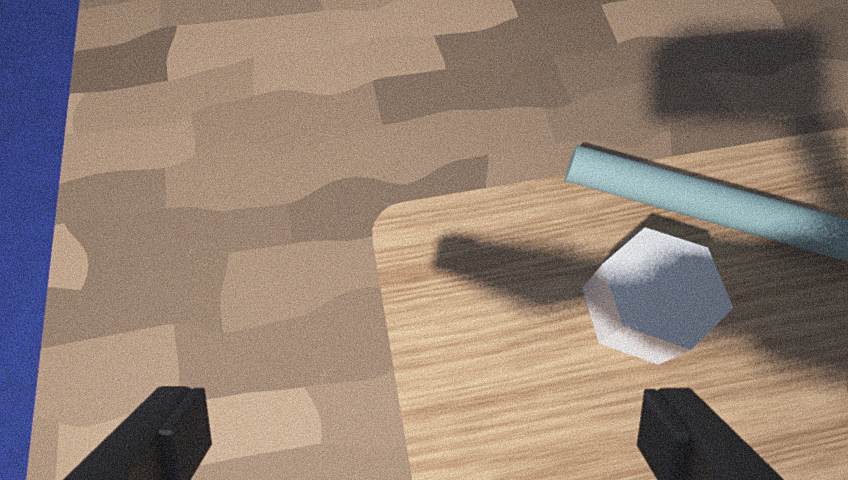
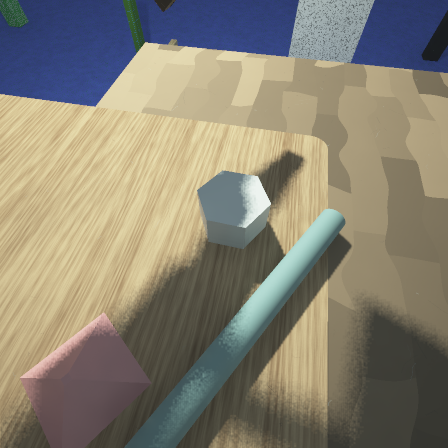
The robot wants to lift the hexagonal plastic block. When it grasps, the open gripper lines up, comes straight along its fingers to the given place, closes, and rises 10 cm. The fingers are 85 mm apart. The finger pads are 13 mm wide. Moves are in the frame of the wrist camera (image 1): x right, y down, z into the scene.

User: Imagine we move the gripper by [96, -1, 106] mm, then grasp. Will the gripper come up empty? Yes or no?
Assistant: No
